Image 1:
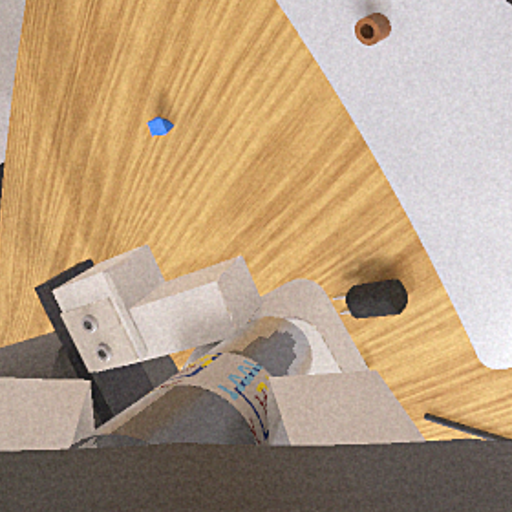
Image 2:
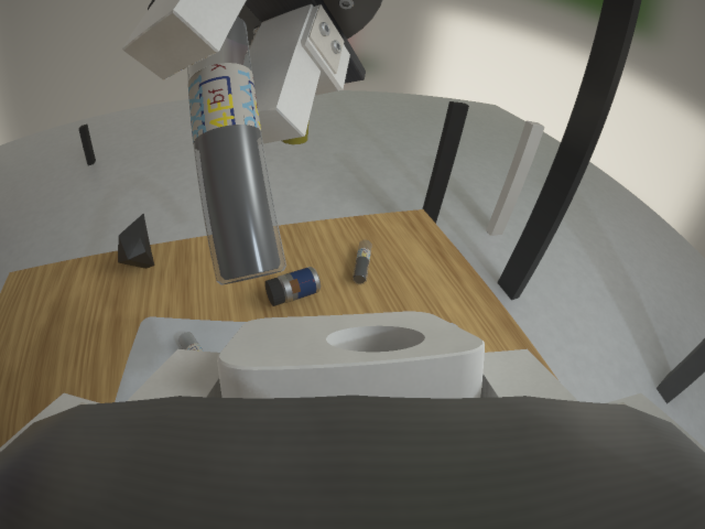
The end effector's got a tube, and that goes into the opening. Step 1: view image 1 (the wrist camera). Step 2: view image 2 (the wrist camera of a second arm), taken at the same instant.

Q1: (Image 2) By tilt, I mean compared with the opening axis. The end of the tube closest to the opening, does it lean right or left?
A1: It leans right.

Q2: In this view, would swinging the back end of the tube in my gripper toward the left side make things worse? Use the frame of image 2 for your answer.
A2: Yes

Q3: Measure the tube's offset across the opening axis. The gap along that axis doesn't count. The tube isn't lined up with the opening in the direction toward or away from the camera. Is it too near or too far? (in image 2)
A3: Too far

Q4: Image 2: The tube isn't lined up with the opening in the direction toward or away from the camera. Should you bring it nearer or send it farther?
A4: Nearer
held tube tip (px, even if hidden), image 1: (271,356)
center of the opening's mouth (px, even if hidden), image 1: (273,449)
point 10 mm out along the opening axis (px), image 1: (267,473)
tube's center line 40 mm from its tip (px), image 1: (209,427)
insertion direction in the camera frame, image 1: [0.27, -0.16, 0.95]
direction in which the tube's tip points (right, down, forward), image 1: [0.34, 0.00, 0.94]
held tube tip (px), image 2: (252,277)
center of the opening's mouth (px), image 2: (375,337)
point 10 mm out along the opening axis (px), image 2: (374,283)
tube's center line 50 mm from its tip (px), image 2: (219,75)
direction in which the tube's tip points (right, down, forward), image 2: [0.21, 0.98, 0.06]
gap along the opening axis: 10.6 mm
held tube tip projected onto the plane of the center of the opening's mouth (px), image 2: (255,325)
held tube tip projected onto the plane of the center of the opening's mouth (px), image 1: (277,336)
